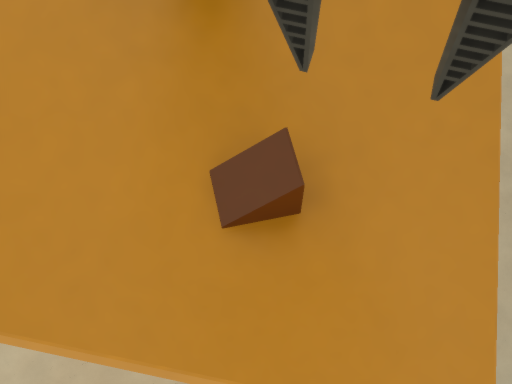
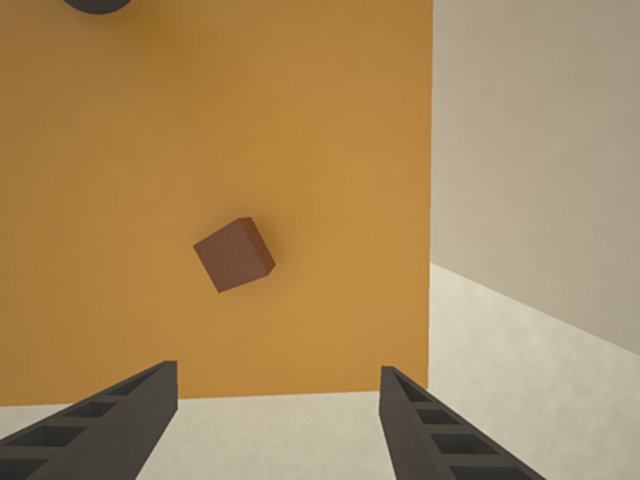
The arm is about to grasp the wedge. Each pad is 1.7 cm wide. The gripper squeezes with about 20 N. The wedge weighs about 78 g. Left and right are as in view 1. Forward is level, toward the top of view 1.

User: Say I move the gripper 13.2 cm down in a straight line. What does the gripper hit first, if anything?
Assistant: Nothing
